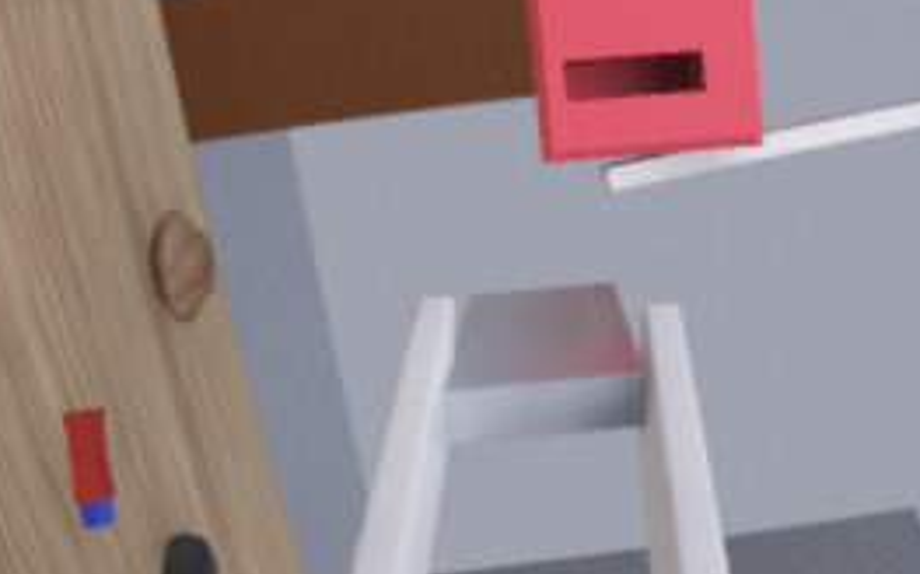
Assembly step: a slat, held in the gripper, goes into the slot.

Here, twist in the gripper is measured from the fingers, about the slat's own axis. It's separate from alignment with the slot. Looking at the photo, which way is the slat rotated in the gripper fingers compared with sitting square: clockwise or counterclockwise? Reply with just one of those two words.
counterclockwise
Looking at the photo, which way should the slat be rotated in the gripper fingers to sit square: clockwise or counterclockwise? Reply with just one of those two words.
clockwise
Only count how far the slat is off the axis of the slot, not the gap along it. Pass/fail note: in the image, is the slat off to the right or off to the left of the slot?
Off to the left
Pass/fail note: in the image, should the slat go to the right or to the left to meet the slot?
To the right
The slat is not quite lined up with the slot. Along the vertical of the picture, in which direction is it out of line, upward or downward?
Downward
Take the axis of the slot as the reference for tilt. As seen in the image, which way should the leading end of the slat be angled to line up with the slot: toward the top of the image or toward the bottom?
bottom
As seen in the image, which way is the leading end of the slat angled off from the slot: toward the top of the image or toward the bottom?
top
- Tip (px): (543, 307)
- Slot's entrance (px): (634, 75)
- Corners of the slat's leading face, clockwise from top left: (470, 295), (613, 282), (616, 320), (474, 333)
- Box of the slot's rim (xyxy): [562, 49, 706, 102]
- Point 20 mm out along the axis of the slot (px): (644, 71)
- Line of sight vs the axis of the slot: 4°
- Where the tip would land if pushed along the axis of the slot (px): (544, 295)
